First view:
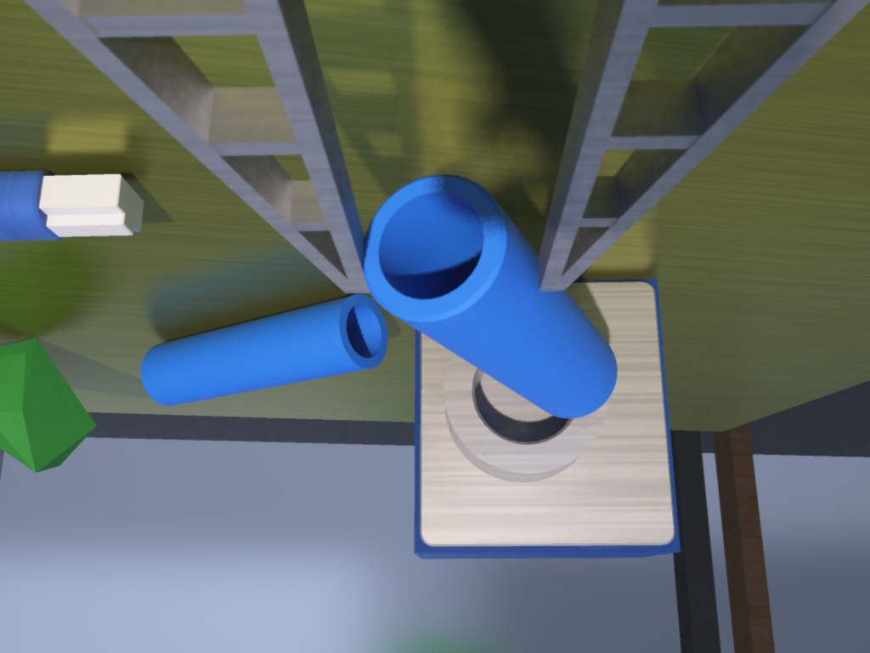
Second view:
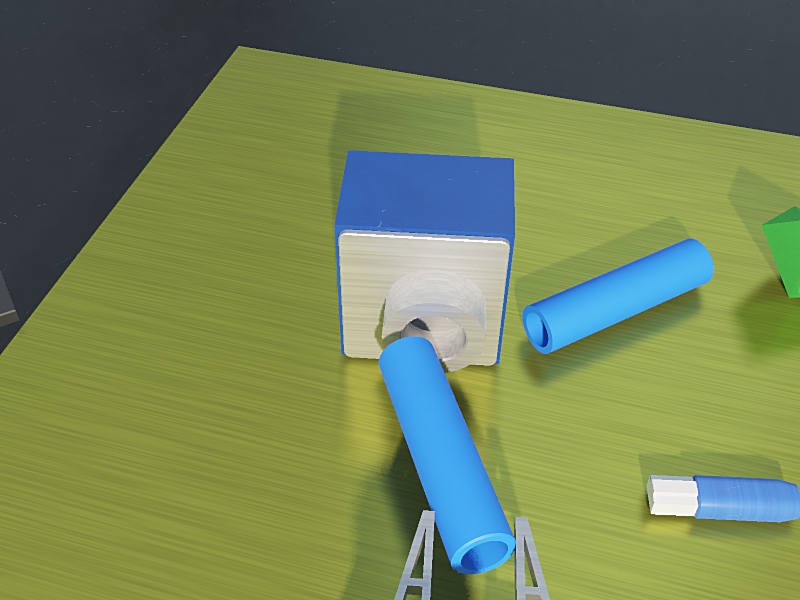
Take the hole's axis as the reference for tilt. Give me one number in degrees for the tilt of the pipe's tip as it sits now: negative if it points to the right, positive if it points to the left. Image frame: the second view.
+20°
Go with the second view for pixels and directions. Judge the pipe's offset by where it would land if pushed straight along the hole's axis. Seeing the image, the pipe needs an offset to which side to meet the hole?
The right
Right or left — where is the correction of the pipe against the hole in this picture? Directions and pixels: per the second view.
Right
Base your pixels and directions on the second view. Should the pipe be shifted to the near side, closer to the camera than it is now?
Yes
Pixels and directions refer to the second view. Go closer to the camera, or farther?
Closer.
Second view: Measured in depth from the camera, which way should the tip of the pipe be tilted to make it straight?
Toward the camera
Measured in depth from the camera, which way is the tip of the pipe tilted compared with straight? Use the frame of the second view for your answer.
Away from the camera
